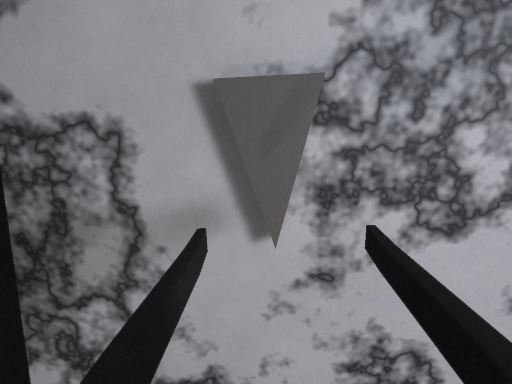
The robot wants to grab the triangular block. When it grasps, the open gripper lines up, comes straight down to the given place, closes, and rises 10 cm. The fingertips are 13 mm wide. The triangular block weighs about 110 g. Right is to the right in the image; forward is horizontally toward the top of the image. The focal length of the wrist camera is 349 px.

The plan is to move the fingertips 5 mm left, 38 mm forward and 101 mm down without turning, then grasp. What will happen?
It's held firmly, and lifts cleanly.

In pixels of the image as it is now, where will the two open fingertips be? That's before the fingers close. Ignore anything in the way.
(219, 134) and (325, 131)

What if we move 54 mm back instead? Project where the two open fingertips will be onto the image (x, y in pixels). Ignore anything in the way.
(211, 331) and (356, 329)
